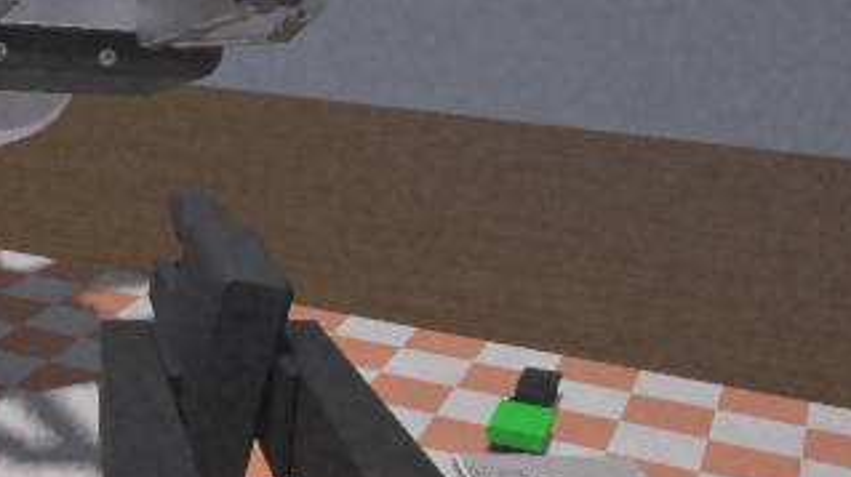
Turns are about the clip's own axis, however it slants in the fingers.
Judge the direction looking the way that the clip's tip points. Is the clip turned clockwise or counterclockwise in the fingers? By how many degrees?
10° clockwise
